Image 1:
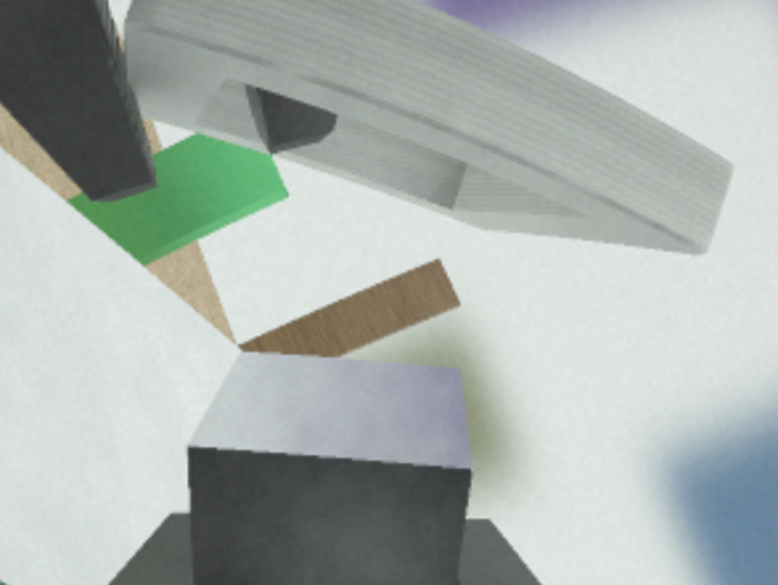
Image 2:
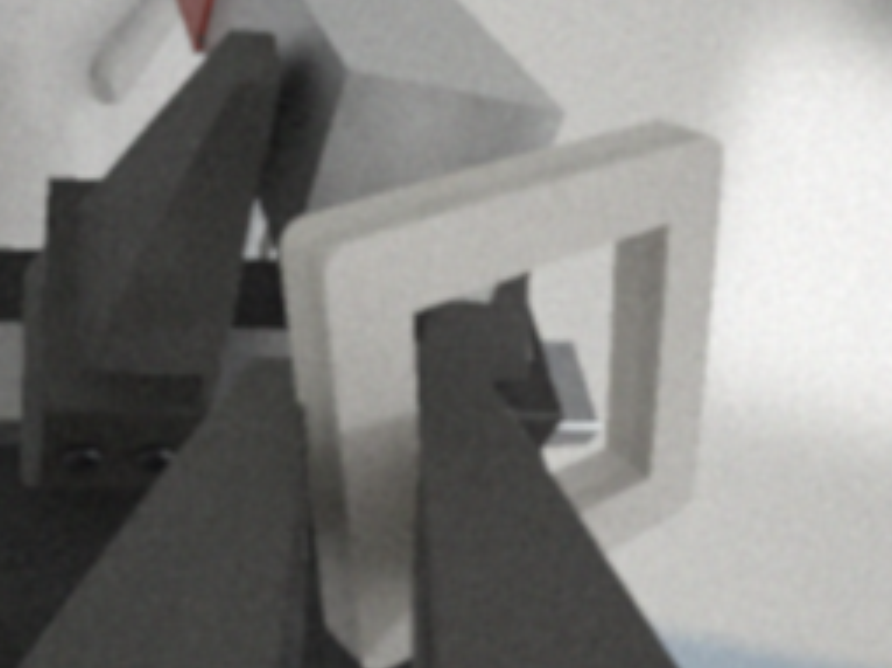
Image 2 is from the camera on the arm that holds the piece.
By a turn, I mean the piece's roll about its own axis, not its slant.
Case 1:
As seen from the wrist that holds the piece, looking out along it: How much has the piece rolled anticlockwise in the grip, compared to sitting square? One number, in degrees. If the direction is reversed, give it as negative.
6.6
